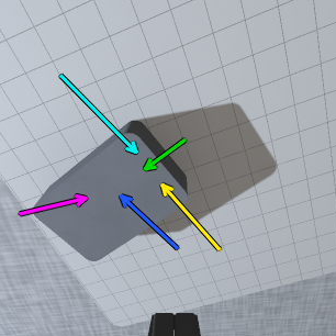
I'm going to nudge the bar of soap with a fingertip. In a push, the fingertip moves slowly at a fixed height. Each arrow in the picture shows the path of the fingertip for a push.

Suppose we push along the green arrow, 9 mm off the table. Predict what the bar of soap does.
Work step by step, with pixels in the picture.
The push goes from (184, 140) to (145, 168).
In the picture, it goes mostly left.
The center of mass is at (113, 195).
The push's line passes through the center of mass.
Pushing left, through the center of mass, slides it with almost no turn.
Answer: It slides along with almost no turn.
